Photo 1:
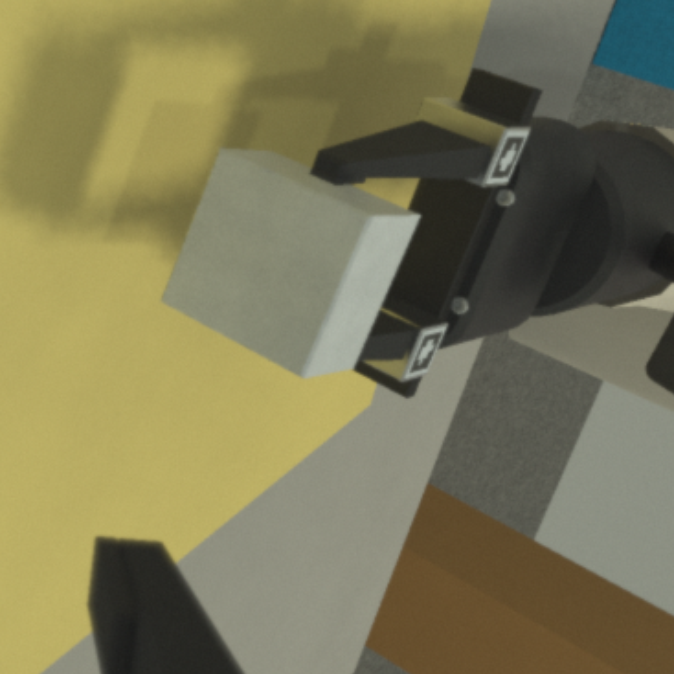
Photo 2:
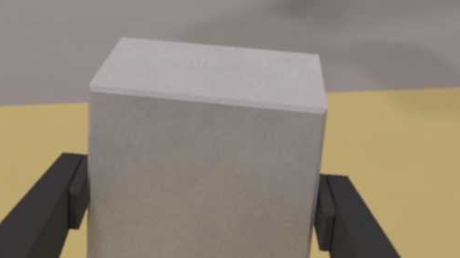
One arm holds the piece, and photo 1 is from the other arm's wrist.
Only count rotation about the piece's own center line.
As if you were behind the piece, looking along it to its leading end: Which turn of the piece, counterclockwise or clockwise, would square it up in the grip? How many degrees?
0°
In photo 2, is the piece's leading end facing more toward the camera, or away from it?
Away
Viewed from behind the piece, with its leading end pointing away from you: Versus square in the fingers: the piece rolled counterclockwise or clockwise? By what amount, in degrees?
0°
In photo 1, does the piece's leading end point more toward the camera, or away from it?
Toward
